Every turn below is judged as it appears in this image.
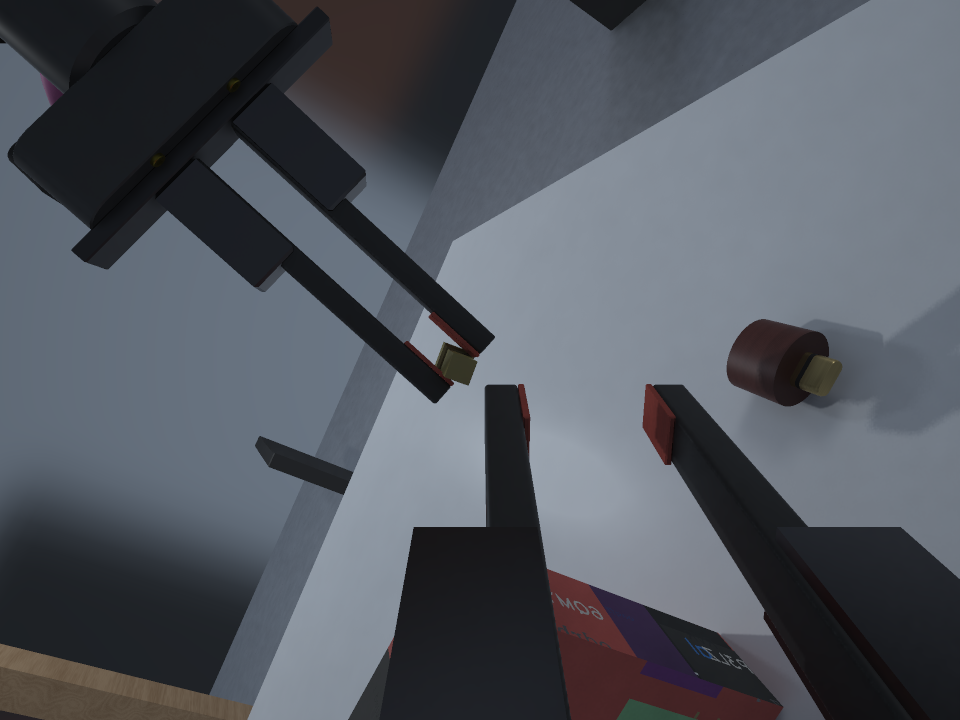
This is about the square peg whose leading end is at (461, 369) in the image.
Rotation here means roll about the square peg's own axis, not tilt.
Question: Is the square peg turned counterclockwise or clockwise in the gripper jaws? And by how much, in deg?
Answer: Counterclockwise, 22.1 deg
